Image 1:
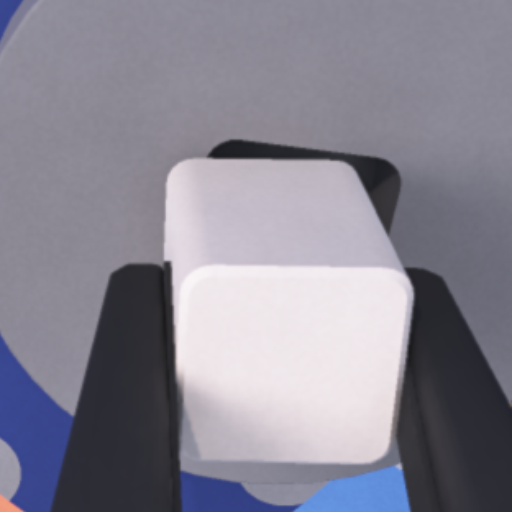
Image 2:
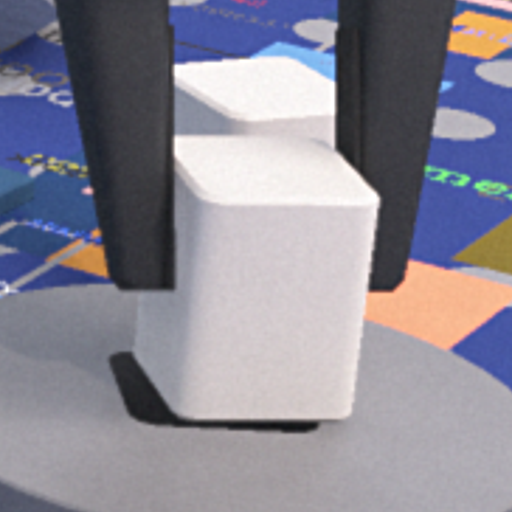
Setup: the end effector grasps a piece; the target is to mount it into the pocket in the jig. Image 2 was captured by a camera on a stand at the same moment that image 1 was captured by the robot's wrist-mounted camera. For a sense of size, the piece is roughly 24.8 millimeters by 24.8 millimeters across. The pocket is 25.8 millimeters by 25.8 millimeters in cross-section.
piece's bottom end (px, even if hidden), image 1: [257, 244]
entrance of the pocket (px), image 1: [289, 238]
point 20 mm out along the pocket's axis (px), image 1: [312, 311]
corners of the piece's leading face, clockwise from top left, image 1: [173, 161], [353, 164], [337, 322], [167, 319]
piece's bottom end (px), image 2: [239, 388]
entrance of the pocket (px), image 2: [212, 391]
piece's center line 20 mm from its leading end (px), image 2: [256, 251]
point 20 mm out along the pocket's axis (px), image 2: [228, 254]
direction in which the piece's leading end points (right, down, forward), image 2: [-0.04, 0.95, 0.31]
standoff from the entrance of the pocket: 0.01 cm
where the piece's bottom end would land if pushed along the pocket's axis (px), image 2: [239, 389]
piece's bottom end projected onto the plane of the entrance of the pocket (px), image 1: [257, 243]
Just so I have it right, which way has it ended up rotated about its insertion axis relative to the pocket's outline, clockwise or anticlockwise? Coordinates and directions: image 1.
Anticlockwise
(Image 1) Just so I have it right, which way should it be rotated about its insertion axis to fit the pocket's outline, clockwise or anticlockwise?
Clockwise
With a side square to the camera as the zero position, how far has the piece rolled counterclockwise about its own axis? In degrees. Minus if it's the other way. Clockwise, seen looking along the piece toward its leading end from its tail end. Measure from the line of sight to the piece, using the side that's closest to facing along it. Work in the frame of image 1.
-17
